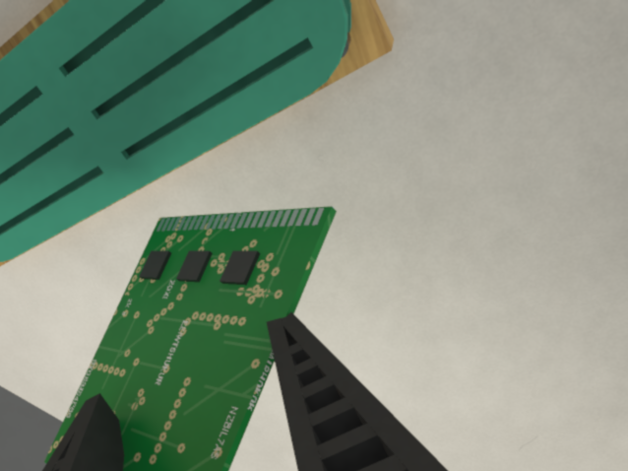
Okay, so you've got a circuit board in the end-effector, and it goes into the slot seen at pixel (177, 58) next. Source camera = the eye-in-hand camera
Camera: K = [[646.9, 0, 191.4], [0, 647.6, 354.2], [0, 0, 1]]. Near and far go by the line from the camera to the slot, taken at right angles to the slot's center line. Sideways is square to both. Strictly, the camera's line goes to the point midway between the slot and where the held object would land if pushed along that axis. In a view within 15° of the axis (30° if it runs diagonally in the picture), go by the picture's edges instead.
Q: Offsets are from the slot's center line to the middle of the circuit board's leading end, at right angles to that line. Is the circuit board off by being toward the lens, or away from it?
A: Away from the lens, 10 mm.
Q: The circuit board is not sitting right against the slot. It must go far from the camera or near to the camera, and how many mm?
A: Near to the camera, by 10 mm.
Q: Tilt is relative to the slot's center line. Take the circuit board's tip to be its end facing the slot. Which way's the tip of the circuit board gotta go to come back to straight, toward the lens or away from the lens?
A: Away
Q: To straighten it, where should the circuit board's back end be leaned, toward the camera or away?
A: It should be leaned toward the camera.
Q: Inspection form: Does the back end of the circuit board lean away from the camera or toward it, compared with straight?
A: The back end leans 31° away from the camera.
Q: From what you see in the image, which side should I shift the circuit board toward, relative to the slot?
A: The left
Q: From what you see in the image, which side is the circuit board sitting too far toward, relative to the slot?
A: The right
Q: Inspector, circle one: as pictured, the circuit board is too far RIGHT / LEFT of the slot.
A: Right
